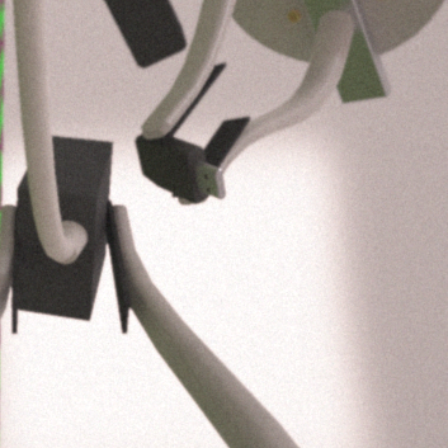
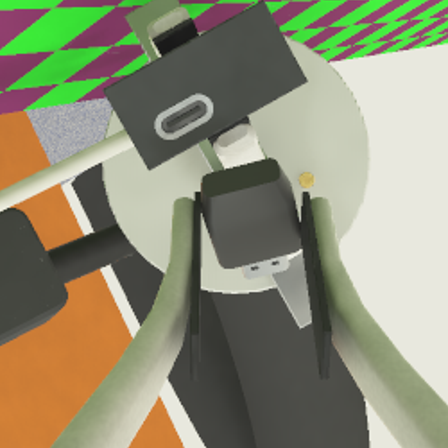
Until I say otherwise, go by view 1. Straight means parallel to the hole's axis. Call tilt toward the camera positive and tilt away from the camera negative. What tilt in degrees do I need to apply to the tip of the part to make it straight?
-14°

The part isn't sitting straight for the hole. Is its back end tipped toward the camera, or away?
Away

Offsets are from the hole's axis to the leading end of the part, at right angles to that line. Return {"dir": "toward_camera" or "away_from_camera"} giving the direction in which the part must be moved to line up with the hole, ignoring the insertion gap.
{"dir": "away_from_camera"}

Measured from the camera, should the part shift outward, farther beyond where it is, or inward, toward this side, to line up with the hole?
Outward

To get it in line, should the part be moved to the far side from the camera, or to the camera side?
To the far side from the camera, 2.2 mm.

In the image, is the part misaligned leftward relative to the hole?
No

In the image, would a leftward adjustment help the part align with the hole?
Yes

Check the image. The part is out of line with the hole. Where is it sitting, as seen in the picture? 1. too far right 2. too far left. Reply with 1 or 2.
1

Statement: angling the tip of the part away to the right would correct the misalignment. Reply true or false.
false
